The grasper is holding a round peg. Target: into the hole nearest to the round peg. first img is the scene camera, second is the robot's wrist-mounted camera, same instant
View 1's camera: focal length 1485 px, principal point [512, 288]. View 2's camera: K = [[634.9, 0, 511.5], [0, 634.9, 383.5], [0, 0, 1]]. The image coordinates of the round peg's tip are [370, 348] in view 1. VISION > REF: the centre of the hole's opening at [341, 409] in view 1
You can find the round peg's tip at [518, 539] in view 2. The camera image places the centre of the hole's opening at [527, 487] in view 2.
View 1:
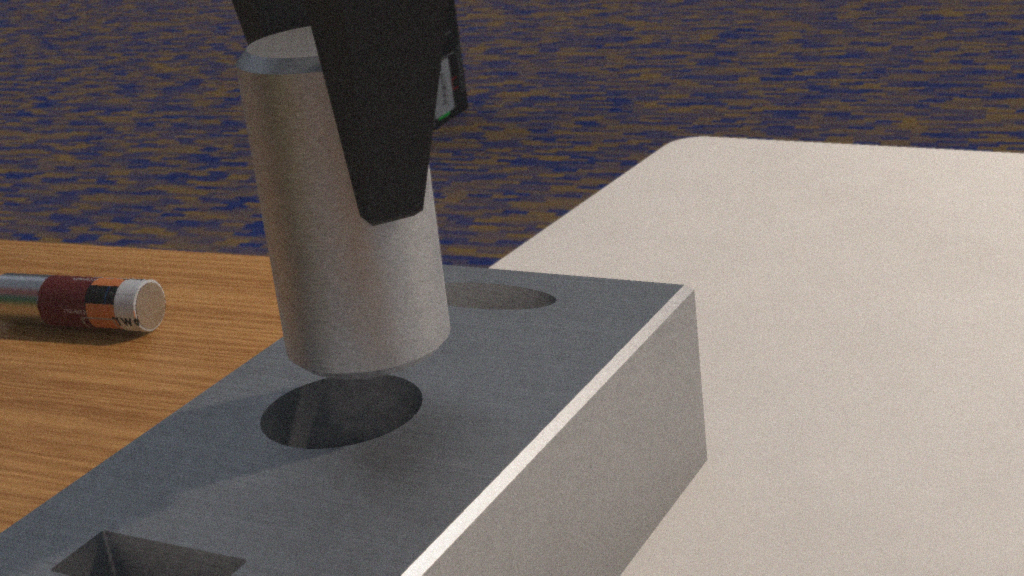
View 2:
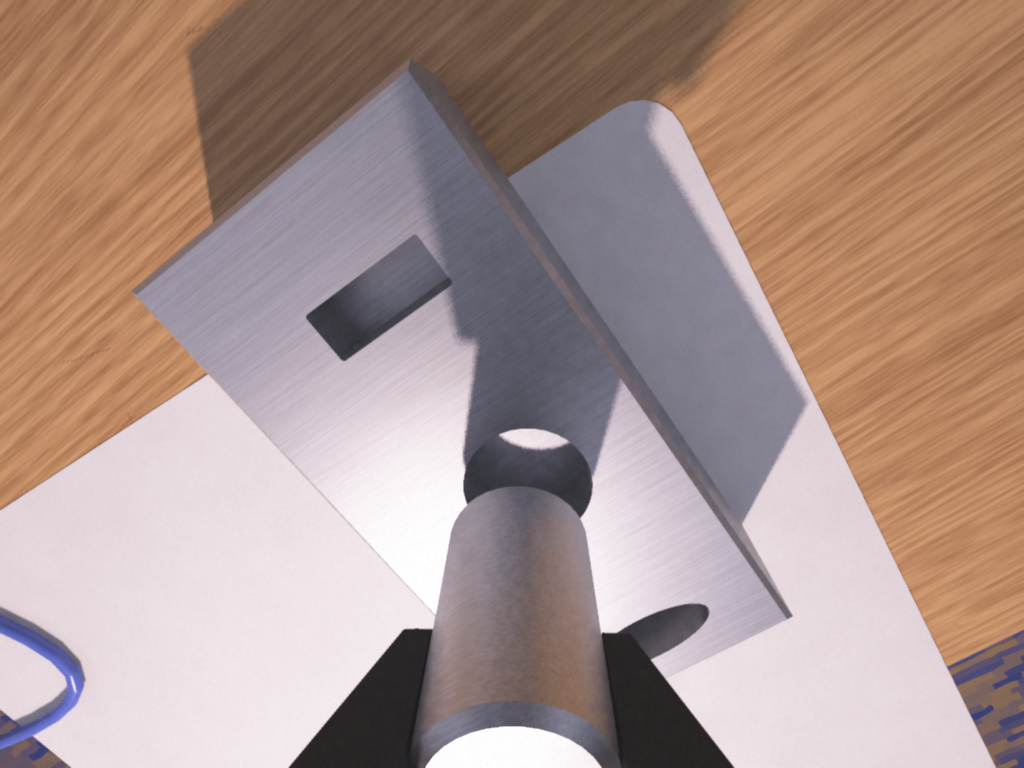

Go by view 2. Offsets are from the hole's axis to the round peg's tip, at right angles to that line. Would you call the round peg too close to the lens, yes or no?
No
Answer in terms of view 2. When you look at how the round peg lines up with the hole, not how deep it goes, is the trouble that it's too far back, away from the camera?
Yes
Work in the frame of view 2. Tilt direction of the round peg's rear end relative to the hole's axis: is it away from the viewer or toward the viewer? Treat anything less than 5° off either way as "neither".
neither
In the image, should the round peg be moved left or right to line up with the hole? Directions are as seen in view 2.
Right
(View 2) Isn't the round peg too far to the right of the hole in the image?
No
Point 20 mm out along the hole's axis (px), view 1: [322, 303]
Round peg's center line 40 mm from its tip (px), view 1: [335, 122]
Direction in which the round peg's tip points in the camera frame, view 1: [0.10, 0.92, 0.37]
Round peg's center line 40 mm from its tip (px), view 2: [515, 704]
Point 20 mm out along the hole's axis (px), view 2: [528, 542]
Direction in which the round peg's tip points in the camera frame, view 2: [0.02, -0.38, 0.92]
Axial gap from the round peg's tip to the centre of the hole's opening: 10 mm
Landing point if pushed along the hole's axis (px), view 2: [518, 512]
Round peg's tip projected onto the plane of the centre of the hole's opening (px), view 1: [379, 402]
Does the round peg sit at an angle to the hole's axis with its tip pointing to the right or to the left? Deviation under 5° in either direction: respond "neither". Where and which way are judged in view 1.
neither
